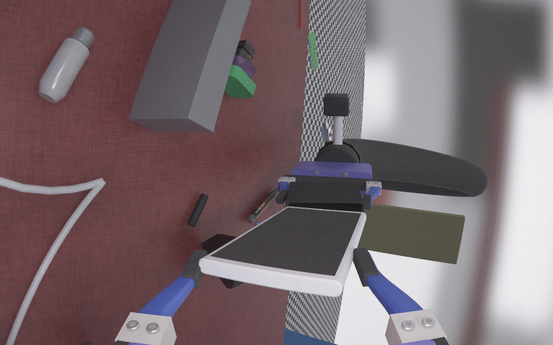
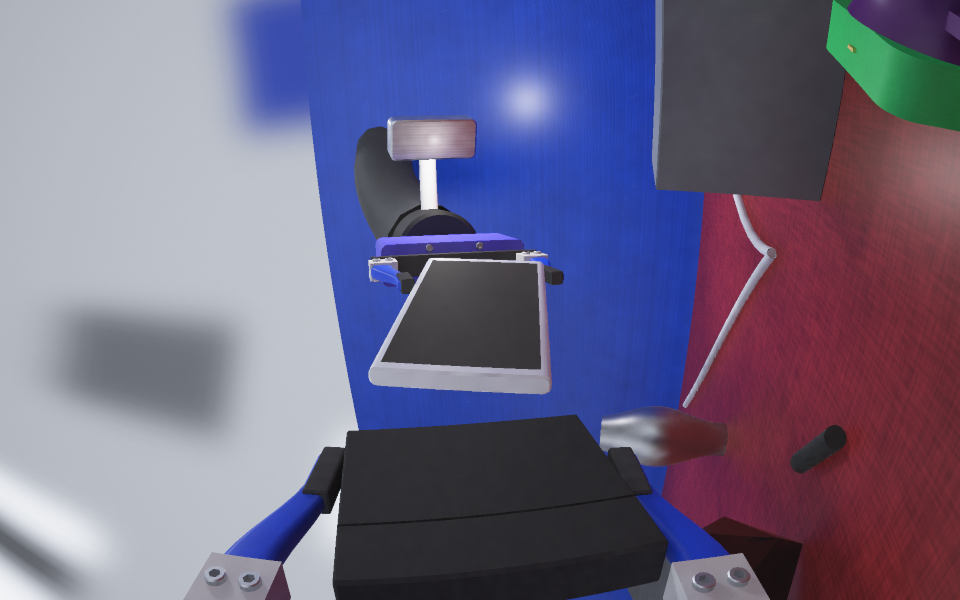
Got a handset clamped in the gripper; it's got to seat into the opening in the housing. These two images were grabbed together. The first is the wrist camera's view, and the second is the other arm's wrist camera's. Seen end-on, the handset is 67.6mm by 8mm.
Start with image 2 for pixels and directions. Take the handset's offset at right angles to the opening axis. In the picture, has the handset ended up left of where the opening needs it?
No
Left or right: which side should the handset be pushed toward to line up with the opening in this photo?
left
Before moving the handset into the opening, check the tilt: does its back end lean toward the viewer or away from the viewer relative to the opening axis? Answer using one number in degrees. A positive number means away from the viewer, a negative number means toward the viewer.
-4
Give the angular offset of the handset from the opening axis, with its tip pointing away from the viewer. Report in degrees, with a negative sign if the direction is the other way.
4
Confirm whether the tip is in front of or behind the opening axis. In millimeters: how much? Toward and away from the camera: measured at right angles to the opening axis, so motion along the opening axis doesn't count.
In front, 6 mm
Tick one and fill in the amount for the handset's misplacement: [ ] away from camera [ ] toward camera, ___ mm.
Toward camera, 6 mm
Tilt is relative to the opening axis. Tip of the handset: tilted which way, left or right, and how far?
16° to the left
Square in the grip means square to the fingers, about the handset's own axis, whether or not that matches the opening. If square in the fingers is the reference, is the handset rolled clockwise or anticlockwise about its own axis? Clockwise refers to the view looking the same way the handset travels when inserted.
Clockwise
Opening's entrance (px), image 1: [325, 207]
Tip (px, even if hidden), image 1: [324, 213]
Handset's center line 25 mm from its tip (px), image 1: [318, 221]
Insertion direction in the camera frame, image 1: [0.10, -0.23, 0.97]
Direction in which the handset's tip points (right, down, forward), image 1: [0.34, -0.09, 0.93]
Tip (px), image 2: [458, 382]
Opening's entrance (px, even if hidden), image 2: [464, 441]
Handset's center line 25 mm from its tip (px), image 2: [465, 350]
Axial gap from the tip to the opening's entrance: 32 mm
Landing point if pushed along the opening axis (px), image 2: [471, 423]
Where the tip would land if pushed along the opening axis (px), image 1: [323, 201]
